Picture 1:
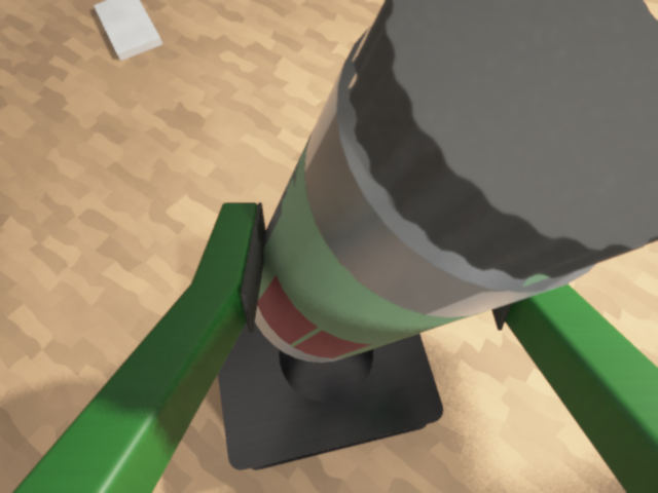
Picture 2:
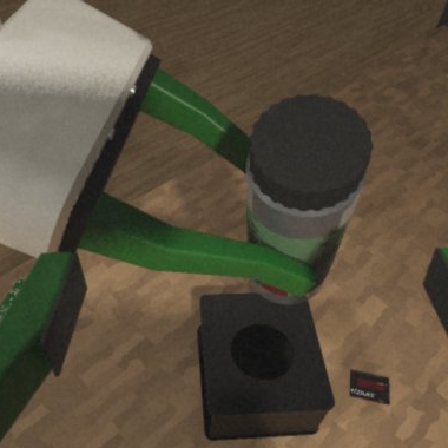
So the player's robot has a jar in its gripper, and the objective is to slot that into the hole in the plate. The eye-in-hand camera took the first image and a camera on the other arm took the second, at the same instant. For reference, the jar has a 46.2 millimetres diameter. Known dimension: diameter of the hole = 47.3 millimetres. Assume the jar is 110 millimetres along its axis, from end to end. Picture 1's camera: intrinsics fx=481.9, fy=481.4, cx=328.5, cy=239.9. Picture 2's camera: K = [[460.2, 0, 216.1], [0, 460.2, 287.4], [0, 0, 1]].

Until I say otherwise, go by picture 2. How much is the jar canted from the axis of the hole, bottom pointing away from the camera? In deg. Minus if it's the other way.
+18.4
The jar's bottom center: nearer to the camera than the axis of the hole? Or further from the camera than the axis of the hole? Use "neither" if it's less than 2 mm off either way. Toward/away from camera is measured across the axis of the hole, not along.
neither
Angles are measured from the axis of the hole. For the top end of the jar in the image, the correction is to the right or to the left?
right
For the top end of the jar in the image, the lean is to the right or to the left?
left
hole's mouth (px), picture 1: [326, 351]
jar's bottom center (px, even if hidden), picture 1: [317, 289]
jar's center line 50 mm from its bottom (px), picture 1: [373, 239]
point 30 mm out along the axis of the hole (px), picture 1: [323, 336]
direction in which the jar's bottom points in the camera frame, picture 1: [-0.28, 0.32, 0.90]
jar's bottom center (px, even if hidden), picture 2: [286, 268]
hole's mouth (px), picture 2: [262, 350]
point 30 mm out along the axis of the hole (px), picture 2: [269, 328]
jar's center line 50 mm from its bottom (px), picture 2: [294, 225]
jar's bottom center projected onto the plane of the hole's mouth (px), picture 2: [261, 351]
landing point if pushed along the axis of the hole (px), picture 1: [326, 352]
